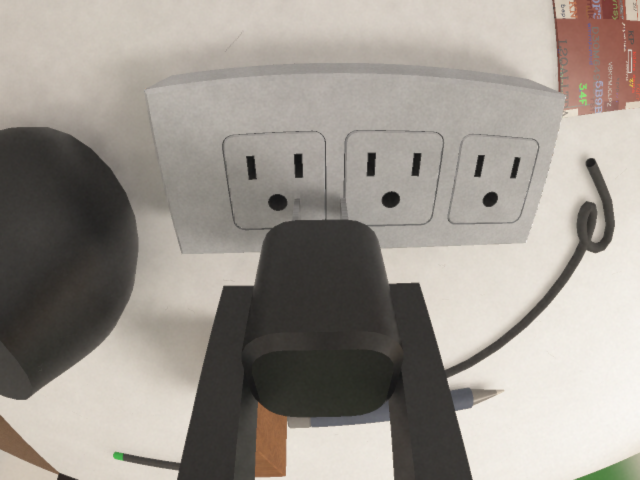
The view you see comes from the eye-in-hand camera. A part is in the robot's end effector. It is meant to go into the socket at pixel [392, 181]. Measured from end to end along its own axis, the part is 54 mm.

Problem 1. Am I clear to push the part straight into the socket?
Not yet. Move the part 23 mm right and 8 mm towards the camera. Then guide it straight in.
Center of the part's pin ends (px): (320, 222)
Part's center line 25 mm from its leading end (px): (321, 280)
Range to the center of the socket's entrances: 10.0 cm
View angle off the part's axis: 32°
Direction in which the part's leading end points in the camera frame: [-0.01, -0.58, 0.82]
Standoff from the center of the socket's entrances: 0 mm
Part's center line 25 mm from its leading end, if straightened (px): (323, 279)
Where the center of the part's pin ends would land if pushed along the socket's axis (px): (320, 222)
